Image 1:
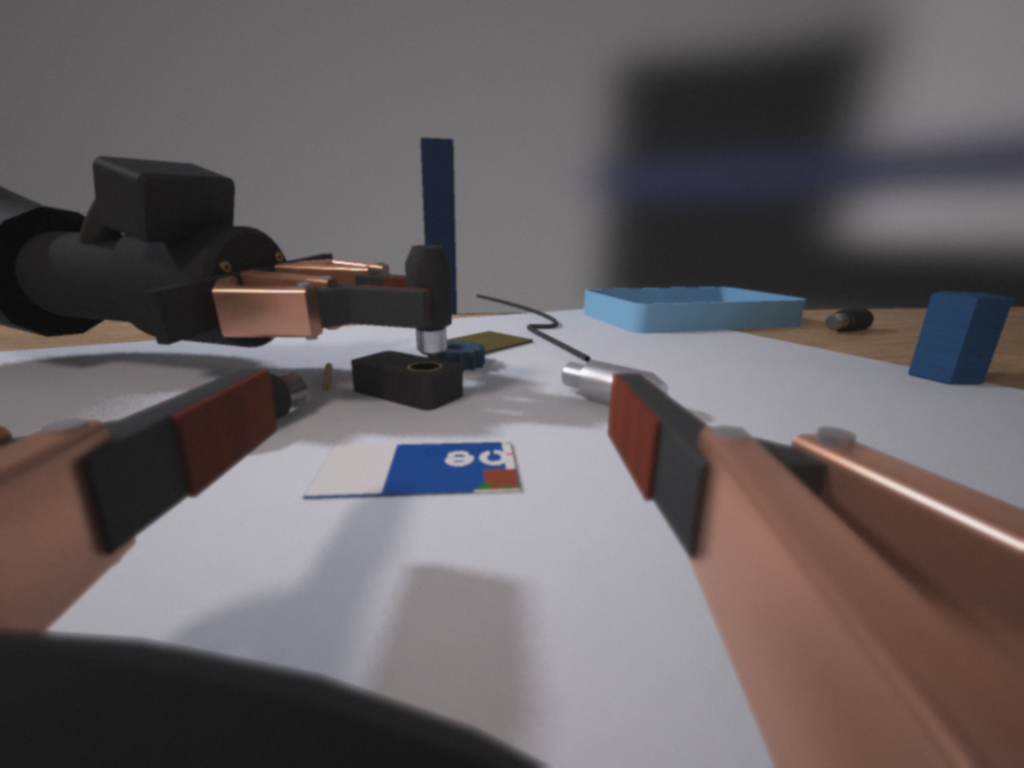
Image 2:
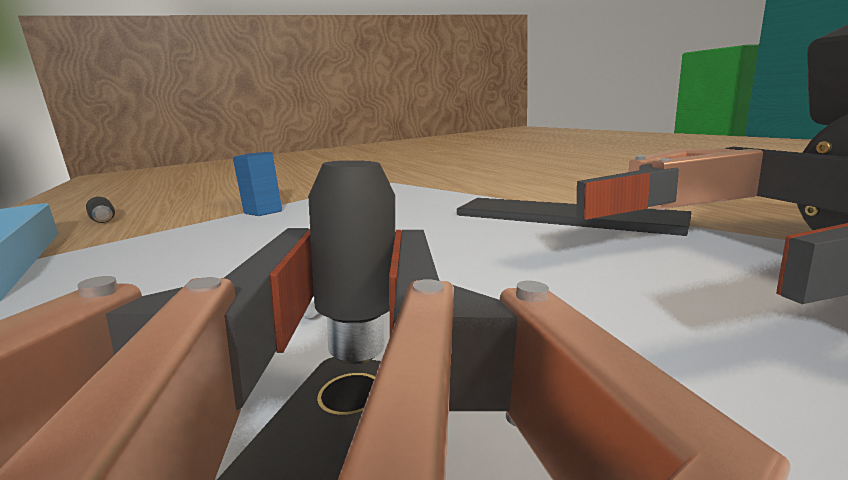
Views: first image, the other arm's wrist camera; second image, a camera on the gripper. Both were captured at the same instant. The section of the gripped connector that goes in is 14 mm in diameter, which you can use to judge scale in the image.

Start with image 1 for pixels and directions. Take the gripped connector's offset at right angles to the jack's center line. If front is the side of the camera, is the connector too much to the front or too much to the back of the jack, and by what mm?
Too much to the front, 3.6 mm.
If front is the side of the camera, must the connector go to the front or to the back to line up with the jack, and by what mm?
To the back, 3.6 mm.
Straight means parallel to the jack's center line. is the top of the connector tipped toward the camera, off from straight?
yes
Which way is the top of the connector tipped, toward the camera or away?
toward
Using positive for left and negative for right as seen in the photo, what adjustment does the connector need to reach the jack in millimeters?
+3.7 mm
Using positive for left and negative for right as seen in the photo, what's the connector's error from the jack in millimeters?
-3.7 mm
